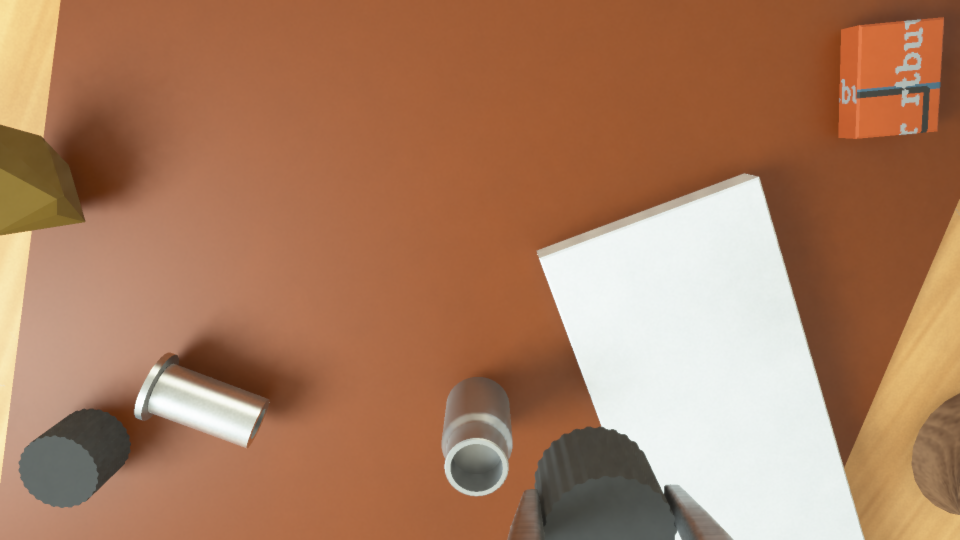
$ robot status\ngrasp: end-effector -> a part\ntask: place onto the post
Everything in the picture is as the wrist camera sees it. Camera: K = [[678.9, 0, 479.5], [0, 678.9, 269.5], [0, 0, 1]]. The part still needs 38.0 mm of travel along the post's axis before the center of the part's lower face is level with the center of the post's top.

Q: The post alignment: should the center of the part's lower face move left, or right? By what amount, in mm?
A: left, 26.3 mm
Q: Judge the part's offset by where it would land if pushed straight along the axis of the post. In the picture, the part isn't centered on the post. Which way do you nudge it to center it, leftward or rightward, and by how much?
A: Leftward, 26.3 mm
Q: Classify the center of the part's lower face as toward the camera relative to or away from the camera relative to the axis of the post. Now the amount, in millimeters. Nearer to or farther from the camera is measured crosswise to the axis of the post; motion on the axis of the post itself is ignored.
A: toward, 15.4 mm
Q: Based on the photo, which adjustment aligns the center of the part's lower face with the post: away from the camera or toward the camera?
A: away
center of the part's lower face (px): (592, 480)
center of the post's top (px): (476, 468)
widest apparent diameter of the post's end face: 64 px
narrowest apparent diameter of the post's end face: 58 px
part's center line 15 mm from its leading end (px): (605, 522)
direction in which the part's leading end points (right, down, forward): [0.01, -0.22, 0.98]
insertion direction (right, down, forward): [0.01, -0.22, 0.98]
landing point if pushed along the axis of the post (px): (569, 403)
